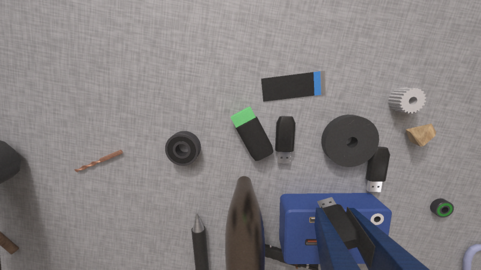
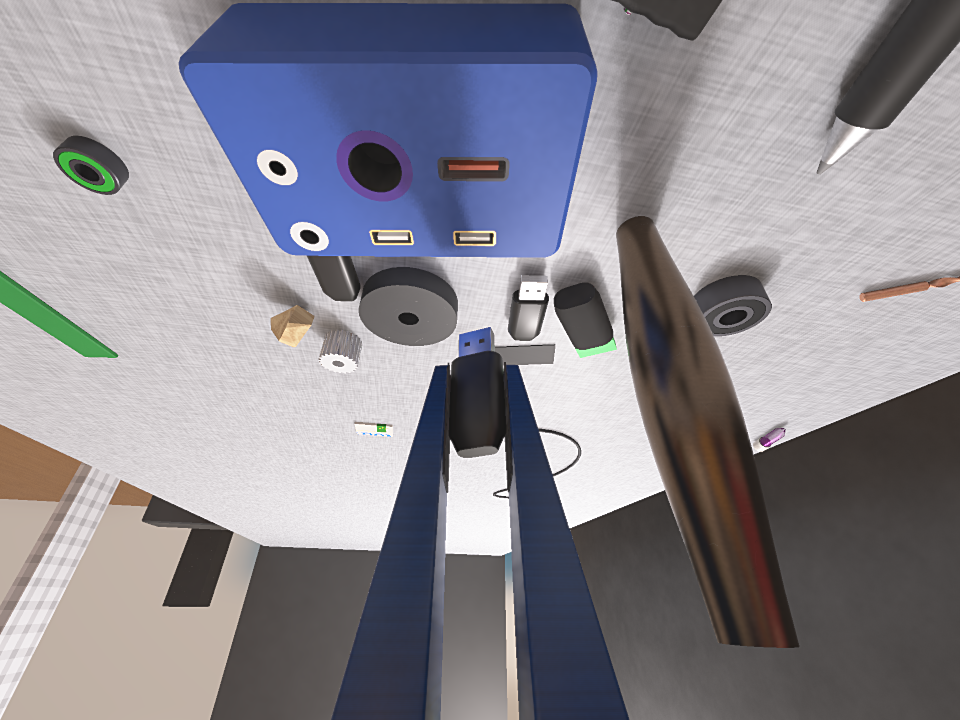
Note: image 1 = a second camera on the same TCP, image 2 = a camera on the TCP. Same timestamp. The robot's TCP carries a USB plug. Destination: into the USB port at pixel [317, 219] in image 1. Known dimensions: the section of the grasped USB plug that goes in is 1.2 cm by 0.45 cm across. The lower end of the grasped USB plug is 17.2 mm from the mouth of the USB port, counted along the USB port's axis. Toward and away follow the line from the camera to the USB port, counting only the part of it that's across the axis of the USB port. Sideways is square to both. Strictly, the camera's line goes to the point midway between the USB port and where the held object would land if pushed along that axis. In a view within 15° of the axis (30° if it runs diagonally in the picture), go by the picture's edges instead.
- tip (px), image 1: [325, 201]
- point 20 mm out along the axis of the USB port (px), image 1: [324, 234]
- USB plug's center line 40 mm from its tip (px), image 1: [346, 239]
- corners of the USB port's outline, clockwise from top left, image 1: [310, 217], [324, 217], [323, 222], [309, 222]
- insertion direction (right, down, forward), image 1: [0.02, -0.24, 0.97]
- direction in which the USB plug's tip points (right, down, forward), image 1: [0.05, -0.31, 0.95]
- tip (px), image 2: [476, 333]
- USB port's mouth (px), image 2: [474, 238]
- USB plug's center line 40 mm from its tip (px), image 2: [477, 437]
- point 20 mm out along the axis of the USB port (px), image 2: [473, 284]
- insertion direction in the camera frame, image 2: [0.02, -0.85, 0.53]
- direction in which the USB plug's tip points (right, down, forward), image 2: [-0.01, -0.80, 0.60]
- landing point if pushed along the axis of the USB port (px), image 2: [477, 297]
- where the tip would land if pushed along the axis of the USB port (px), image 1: [318, 190]
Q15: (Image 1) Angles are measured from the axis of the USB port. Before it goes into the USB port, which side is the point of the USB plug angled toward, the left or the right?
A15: It's angled toward the right.
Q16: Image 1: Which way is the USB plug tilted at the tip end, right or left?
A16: Right
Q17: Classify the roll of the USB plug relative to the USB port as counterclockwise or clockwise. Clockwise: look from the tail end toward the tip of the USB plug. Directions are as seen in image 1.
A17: counterclockwise
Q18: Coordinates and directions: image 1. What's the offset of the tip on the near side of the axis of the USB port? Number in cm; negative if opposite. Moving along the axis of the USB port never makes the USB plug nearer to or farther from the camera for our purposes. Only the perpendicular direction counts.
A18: 2.47
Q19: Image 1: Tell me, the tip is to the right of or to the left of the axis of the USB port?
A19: right
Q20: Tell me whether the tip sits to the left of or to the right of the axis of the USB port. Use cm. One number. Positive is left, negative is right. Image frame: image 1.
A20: -1.38
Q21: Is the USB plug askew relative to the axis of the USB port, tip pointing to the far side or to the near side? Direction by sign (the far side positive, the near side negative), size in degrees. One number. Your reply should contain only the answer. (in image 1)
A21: -3
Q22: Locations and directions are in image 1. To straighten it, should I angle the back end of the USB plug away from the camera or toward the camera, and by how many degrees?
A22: Toward the camera, 3 degrees
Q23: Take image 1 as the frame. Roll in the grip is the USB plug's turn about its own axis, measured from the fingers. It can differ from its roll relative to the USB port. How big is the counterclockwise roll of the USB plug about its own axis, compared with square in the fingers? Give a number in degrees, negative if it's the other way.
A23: 20
